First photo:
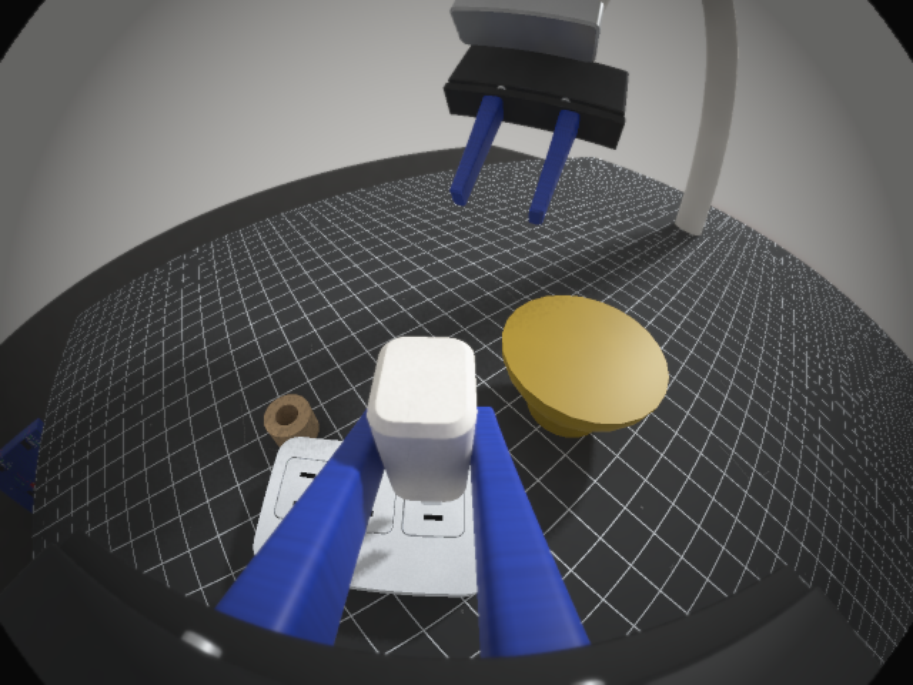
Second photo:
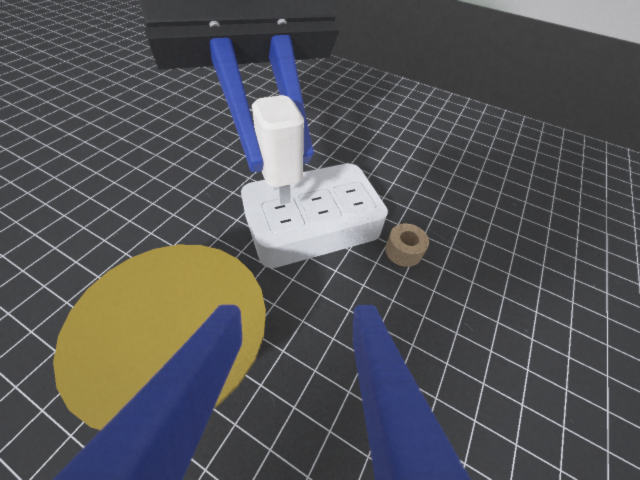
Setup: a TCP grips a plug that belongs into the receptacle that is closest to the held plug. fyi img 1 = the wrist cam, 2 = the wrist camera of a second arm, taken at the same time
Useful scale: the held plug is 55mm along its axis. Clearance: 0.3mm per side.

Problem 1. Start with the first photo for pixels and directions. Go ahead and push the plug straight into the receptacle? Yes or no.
Yes. It's lined up and straight, so slide it straight in.
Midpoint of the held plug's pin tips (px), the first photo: (432, 485)
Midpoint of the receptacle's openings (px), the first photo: (433, 501)
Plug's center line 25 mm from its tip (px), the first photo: (429, 450)
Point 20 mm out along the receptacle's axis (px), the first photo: (431, 481)
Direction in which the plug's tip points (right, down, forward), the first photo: [-0.03, 0.72, 0.69]
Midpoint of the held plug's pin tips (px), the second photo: (282, 196)
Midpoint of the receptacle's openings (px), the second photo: (282, 213)
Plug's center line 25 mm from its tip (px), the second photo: (280, 162)
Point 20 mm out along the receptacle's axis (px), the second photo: (281, 190)
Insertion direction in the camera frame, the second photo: [-0.07, 0.60, 0.80]
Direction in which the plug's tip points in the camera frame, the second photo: [-0.07, 0.60, 0.80]
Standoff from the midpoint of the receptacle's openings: 16.0 mm
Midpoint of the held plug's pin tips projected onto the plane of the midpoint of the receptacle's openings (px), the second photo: (282, 214)
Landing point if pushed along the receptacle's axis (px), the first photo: (433, 501)
